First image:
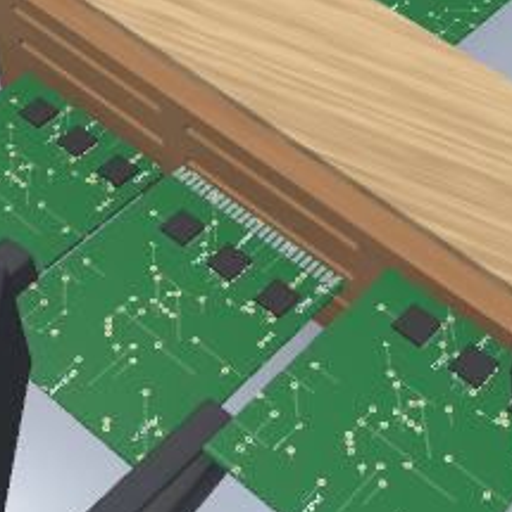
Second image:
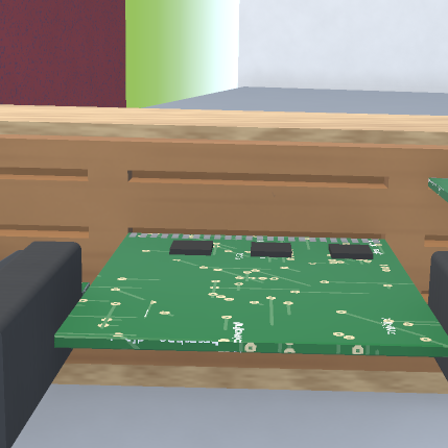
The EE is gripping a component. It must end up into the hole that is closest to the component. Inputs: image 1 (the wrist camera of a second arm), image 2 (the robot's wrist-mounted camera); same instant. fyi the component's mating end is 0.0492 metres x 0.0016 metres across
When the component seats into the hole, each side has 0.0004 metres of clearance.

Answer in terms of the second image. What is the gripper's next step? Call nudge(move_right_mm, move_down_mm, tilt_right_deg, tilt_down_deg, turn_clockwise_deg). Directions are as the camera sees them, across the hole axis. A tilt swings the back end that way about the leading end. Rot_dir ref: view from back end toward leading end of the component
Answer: nudge(0.0, -0.3, 0, 0, 0)
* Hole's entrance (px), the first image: (267, 217)
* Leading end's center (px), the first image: (262, 222)
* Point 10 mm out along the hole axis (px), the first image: (236, 243)
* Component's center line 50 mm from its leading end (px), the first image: (98, 365)
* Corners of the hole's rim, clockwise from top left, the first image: (186, 156), (353, 275), (352, 281), (186, 163)
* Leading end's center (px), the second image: (256, 239)
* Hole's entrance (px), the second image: (256, 236)
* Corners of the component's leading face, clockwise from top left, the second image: (131, 232), (382, 238), (381, 246), (131, 240)
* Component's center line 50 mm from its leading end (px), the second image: (254, 318)
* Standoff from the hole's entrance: 1.7 mm
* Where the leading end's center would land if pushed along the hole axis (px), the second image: (256, 237)
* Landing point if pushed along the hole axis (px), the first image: (267, 218)
